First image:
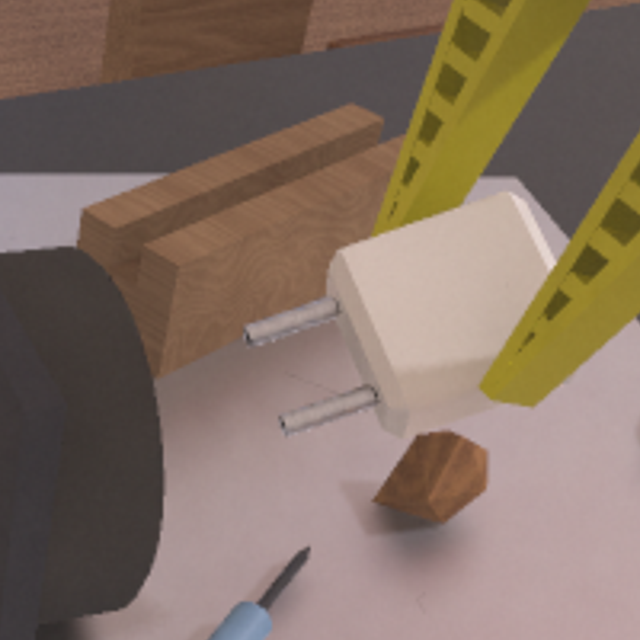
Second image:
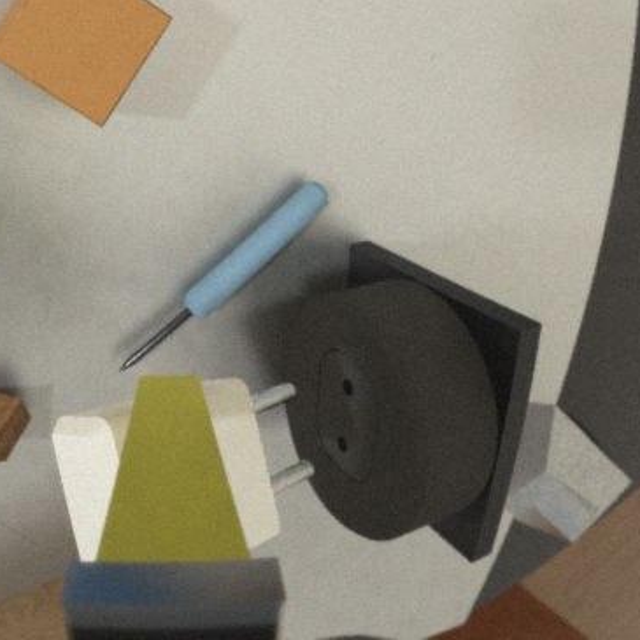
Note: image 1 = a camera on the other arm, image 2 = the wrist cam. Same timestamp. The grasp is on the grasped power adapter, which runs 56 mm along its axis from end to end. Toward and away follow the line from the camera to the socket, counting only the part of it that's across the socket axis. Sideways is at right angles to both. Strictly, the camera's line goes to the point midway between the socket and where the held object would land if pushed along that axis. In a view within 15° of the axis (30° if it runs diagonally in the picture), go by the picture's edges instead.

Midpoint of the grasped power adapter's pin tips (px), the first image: [263, 381]
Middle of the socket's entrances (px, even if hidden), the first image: [98, 430]
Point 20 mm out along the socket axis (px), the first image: [190, 417]
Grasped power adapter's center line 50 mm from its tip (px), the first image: [521, 292]
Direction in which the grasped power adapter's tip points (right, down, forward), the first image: [-0.94, 0.33, 0.06]
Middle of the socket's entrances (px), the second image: [345, 416]
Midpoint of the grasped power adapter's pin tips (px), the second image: [298, 429]
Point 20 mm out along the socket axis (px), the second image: [277, 435]
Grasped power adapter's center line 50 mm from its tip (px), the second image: [114, 503]
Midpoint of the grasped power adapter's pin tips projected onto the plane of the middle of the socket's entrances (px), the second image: [391, 402]
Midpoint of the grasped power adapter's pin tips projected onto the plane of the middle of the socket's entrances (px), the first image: [141, 398]
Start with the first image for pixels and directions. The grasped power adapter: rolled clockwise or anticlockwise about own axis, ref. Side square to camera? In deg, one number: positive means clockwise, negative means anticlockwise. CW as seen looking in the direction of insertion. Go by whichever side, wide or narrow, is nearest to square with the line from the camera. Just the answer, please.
20
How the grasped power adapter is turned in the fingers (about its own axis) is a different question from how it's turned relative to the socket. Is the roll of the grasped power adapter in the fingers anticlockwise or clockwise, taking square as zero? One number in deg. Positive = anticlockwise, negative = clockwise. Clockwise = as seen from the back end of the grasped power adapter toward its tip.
26
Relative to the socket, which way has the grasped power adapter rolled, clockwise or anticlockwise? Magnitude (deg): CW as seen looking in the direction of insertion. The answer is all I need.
Anticlockwise, 28°
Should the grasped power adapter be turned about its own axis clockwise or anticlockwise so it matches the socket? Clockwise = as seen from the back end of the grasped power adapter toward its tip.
Clockwise
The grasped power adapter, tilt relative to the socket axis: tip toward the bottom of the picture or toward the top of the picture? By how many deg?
Down, 11°
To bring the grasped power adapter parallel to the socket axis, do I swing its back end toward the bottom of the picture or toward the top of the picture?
Down
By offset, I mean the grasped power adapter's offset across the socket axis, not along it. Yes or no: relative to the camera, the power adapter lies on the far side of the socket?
No
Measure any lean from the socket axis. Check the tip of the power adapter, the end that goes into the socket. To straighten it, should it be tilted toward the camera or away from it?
Toward the camera
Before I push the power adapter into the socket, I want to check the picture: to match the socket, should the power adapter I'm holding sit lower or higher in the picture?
lower
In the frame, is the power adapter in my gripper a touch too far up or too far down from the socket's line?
up
